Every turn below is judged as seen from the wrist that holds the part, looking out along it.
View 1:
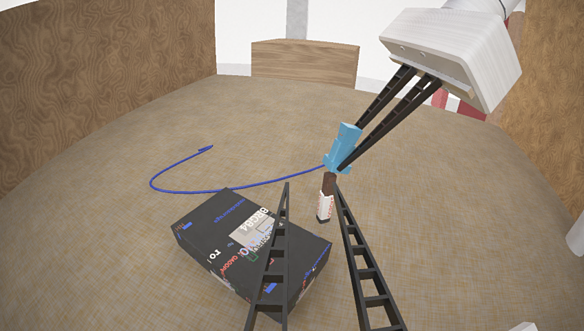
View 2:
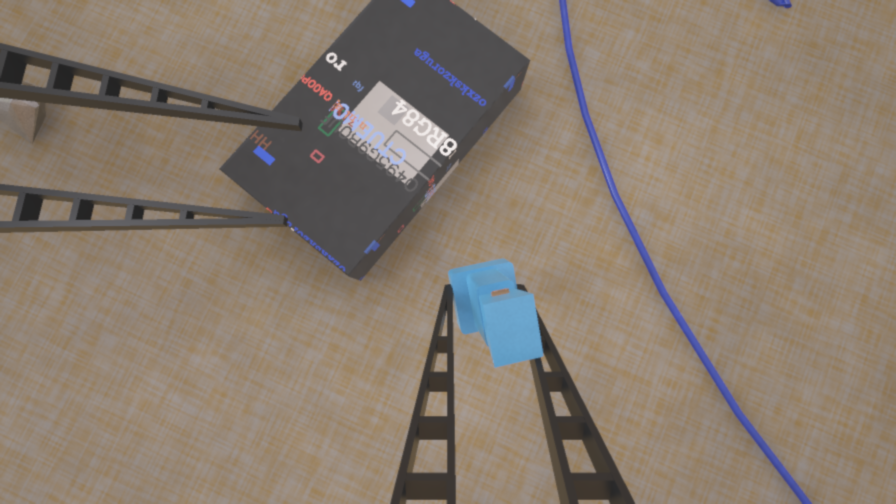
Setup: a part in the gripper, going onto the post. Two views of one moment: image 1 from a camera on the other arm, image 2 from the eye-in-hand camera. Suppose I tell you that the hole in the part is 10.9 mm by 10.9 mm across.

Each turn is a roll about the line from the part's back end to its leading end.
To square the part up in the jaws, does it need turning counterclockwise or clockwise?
clockwise
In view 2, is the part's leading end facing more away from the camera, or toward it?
away
